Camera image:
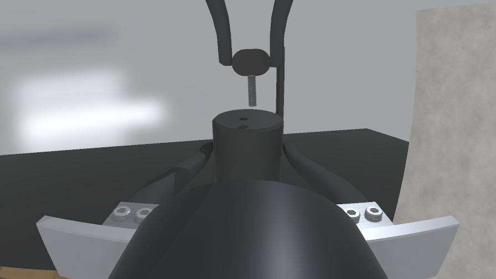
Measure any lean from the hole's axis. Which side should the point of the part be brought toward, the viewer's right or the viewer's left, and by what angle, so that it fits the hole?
The viewer's left, 2°
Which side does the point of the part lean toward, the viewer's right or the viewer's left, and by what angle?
The viewer's right, 2°
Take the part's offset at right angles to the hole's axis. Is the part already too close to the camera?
Yes
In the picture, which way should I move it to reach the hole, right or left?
left
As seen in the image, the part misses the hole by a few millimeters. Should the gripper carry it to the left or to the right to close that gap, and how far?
To the left, 5.5 mm
